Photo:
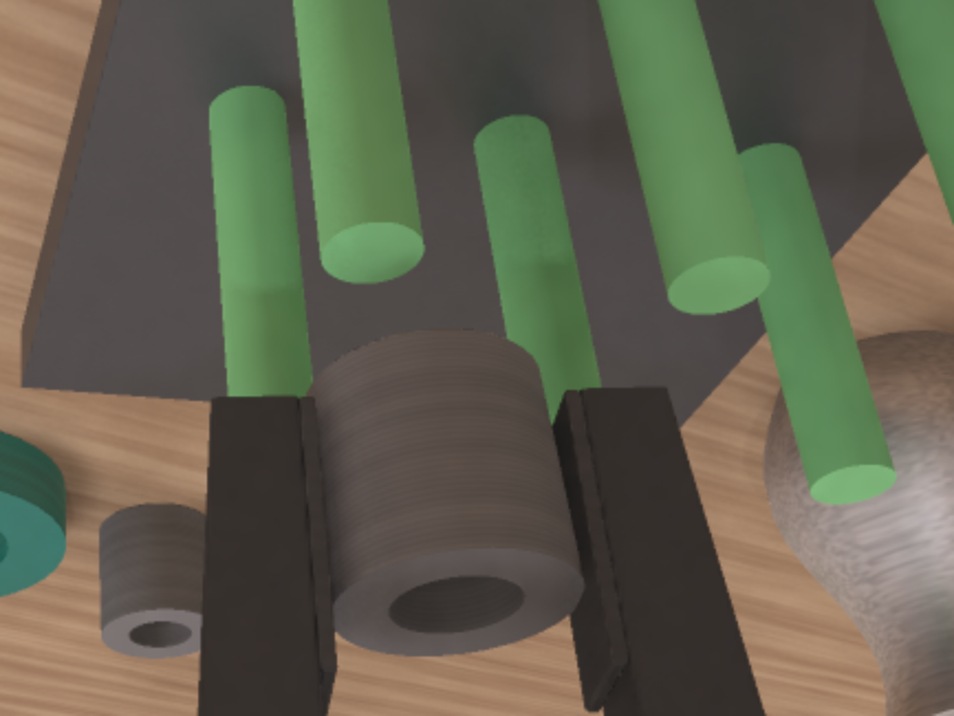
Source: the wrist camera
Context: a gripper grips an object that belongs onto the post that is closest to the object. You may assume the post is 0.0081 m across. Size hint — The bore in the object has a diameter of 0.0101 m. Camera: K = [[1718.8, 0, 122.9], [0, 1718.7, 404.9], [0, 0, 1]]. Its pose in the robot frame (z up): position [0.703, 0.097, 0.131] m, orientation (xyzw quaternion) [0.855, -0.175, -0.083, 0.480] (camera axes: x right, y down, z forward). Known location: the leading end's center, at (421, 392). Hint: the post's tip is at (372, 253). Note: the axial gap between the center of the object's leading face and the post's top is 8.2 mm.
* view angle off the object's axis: 59°
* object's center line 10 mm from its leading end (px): (439, 501)

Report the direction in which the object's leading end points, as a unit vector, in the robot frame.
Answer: [-0.02, 0.01, -1.00]
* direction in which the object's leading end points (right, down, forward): [-0.05, -0.85, 0.52]

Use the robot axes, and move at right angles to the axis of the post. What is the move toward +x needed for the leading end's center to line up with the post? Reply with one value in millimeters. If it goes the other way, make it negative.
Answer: -0.8

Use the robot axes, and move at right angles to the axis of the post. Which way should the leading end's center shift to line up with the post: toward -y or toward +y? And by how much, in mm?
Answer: 8.7 mm +y
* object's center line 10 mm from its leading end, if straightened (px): (436, 501)

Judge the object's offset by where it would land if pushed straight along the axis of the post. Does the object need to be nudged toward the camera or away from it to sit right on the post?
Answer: Toward it

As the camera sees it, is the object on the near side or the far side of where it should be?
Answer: the far side
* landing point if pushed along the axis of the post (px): (409, 308)

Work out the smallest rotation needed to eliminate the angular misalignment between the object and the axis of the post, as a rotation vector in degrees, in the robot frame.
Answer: [-1, -1, 0]
